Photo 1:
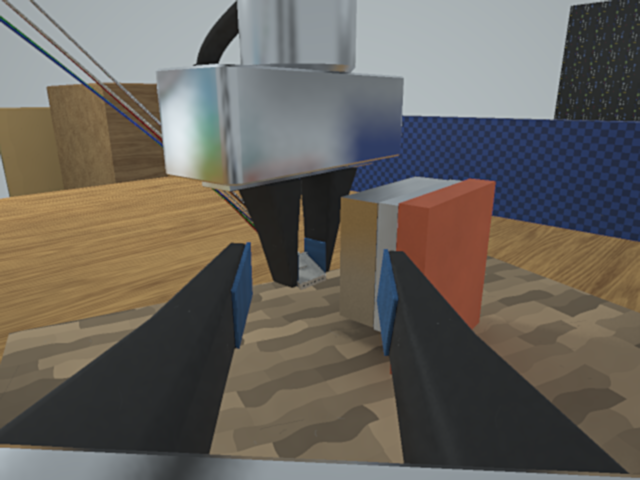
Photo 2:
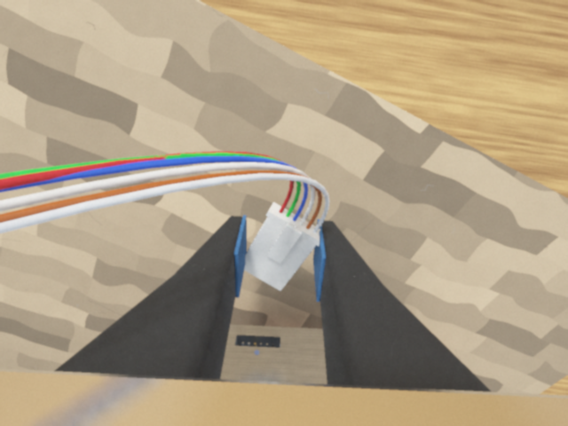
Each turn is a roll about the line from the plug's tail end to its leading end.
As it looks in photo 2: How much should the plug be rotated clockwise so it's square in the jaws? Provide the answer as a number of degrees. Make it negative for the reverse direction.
-16
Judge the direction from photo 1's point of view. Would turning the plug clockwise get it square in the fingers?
yes
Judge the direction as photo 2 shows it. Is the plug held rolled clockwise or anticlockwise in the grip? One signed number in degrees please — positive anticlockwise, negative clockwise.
-16
